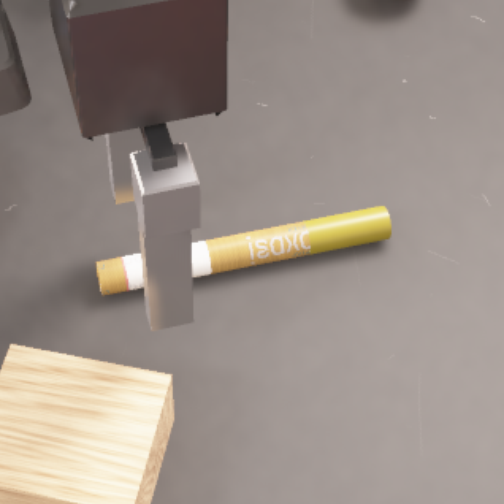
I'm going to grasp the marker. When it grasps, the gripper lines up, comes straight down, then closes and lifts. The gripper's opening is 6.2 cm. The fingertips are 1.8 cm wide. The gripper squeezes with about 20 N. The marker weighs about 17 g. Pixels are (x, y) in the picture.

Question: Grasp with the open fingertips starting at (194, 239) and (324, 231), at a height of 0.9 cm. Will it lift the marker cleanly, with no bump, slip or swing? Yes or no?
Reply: No
